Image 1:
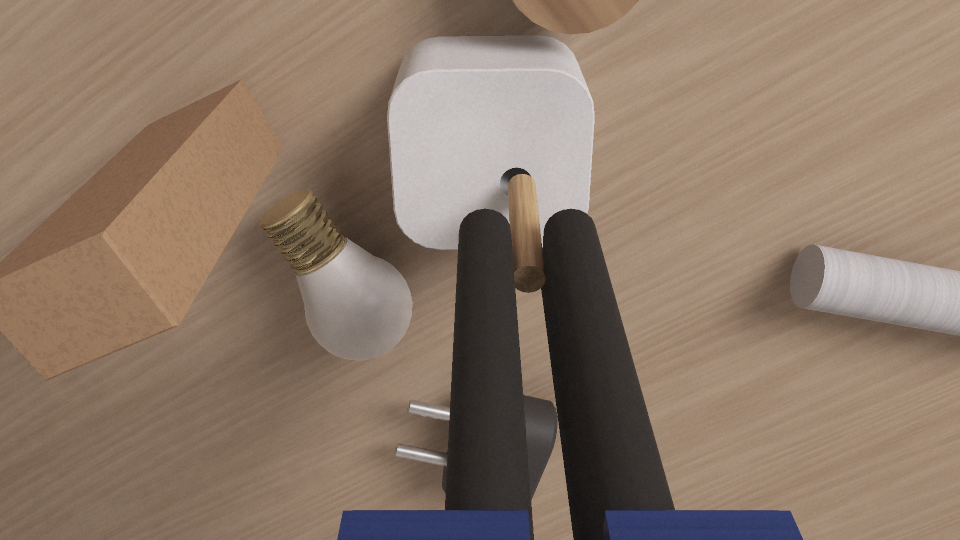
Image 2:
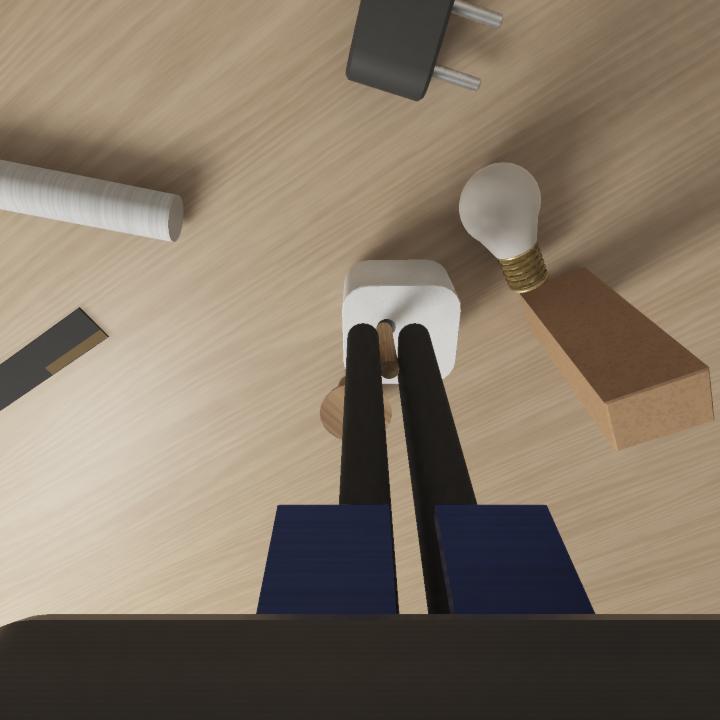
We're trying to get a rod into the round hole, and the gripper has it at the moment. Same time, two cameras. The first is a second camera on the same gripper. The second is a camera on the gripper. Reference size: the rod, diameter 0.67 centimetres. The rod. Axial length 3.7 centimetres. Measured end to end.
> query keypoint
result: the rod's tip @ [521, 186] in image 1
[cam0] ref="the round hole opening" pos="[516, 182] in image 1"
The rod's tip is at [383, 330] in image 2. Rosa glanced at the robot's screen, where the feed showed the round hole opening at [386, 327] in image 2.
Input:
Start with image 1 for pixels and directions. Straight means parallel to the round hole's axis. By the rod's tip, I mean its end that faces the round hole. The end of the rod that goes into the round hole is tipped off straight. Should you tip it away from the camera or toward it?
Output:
away

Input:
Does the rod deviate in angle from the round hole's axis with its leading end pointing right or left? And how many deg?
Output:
right, 1°
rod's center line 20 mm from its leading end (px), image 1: [525, 232]
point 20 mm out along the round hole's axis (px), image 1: [519, 219]
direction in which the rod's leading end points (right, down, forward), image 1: [0.01, -0.58, 0.81]
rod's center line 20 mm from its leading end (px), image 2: [386, 349]
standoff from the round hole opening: 2.2 mm
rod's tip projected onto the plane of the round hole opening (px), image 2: [383, 327]
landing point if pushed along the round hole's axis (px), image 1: [521, 182]

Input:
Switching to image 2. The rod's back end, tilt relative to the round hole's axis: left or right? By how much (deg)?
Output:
right, 1°

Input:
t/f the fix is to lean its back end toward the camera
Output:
false

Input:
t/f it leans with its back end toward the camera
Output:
true
